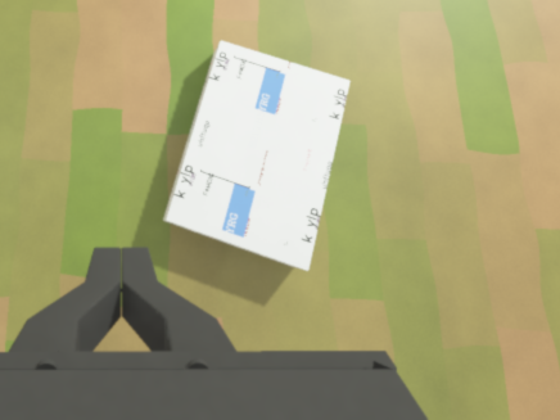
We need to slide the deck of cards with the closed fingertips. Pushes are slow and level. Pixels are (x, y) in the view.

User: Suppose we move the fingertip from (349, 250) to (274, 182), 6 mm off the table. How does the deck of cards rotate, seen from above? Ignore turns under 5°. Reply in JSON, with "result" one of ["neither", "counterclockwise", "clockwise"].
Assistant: {"result": "clockwise"}
